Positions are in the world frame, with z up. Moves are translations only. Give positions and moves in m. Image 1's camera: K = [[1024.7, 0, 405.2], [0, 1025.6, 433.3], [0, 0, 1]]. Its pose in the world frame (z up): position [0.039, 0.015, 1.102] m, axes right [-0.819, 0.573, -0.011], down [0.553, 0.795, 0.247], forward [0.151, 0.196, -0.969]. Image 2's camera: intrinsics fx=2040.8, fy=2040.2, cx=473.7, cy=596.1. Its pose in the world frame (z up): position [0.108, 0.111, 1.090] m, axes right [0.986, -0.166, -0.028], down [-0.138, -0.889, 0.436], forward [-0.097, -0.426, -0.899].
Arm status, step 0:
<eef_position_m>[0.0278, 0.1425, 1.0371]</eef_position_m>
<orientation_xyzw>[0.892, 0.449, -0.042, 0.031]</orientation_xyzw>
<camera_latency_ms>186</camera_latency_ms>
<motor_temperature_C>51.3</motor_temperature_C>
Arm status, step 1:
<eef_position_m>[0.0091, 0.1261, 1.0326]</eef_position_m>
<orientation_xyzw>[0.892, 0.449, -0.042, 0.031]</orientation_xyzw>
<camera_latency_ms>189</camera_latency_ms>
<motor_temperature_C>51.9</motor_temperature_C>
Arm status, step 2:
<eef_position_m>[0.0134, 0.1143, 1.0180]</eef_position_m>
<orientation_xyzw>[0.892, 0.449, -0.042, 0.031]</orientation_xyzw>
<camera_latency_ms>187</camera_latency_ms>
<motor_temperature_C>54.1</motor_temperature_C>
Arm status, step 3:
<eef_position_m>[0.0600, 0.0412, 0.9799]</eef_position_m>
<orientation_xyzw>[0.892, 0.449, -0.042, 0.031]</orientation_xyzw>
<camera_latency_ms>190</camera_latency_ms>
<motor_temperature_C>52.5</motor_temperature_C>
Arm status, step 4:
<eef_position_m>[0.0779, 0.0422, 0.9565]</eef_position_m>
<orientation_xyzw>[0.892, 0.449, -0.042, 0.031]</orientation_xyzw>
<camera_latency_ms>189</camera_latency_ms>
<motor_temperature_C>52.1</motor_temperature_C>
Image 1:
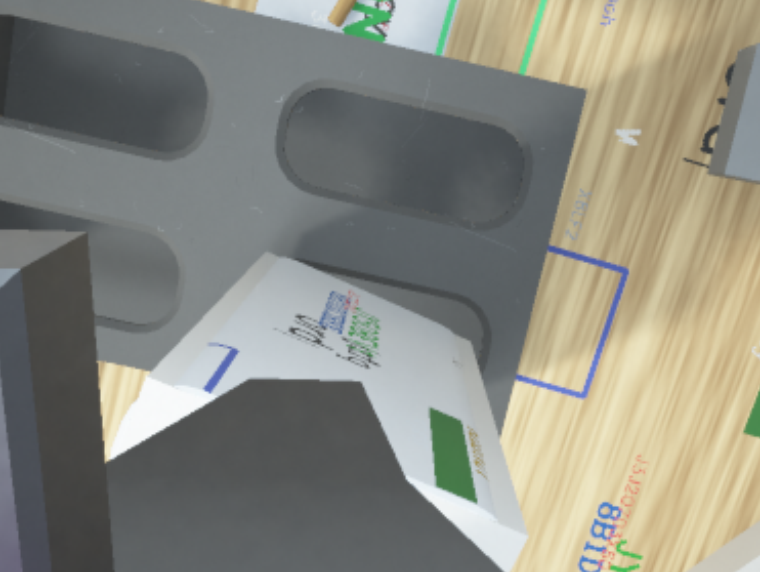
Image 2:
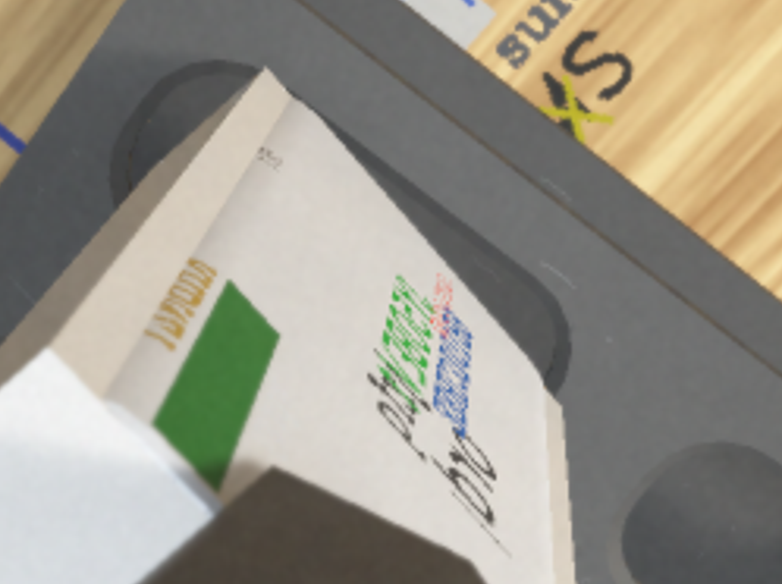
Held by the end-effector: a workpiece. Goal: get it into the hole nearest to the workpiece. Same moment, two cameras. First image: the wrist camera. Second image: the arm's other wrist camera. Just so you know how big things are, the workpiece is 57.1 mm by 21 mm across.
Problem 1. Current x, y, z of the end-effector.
[0.0779, 0.0422, 0.9565]
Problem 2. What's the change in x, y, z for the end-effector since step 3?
[0.0179, 0.0010, -0.0234]
